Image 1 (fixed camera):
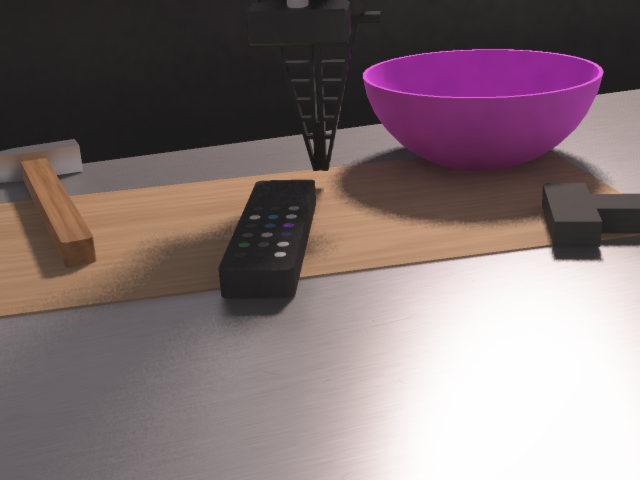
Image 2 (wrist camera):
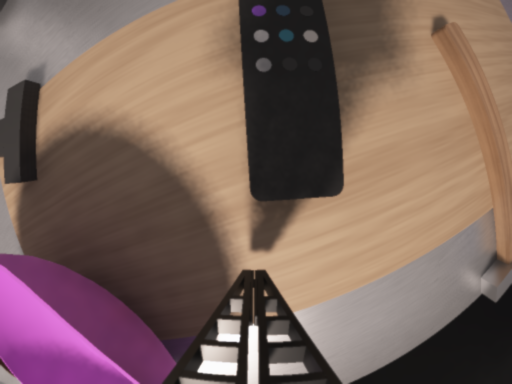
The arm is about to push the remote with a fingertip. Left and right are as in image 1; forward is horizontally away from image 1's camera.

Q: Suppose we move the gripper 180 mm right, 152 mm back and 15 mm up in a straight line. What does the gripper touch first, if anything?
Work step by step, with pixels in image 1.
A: Path of the gripper's tip: [321, 169] to [614, 206]
Height above the table: 12 mm to 28 mm
Nothing is in the way.
Answer: Nothing
